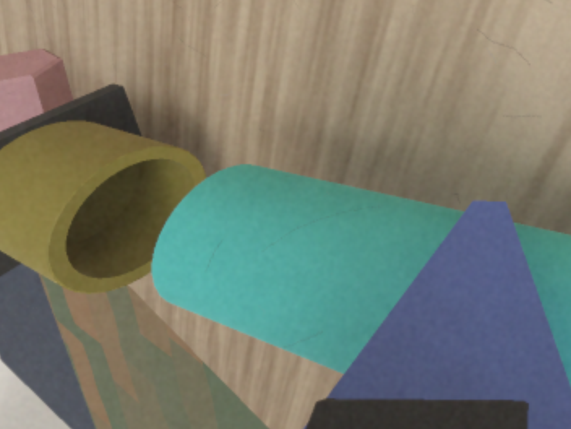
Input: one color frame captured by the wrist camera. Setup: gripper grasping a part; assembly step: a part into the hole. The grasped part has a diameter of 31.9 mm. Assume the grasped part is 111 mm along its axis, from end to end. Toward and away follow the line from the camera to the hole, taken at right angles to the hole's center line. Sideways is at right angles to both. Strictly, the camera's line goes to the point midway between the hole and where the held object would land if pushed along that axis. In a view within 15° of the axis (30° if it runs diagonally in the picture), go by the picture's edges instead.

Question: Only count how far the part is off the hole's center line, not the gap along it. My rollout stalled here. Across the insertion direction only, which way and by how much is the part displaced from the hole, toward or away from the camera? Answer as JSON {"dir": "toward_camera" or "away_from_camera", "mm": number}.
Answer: {"dir": "toward_camera", "mm": 7.6}
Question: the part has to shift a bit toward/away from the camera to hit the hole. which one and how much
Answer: away, 7.6 mm
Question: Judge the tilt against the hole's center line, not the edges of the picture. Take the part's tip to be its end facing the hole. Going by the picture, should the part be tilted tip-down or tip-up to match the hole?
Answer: tip-up
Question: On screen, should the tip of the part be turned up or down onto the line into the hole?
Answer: up
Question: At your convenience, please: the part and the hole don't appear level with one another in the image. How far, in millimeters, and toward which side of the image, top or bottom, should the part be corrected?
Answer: Toward the bottom, 3.8 mm
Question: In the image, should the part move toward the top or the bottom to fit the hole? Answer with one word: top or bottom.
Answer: bottom
